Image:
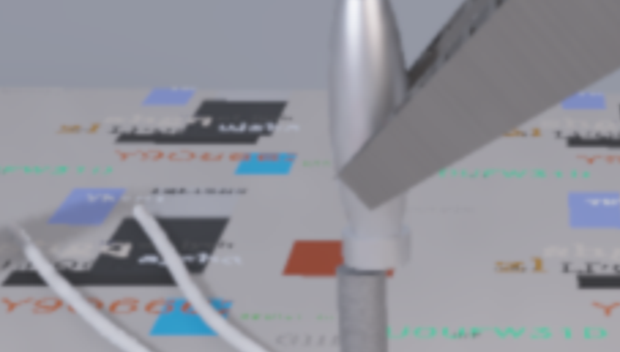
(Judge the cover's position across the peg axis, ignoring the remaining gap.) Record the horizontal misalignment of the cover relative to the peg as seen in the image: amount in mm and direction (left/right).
5 mm right
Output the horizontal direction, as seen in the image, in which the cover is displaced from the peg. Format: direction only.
right
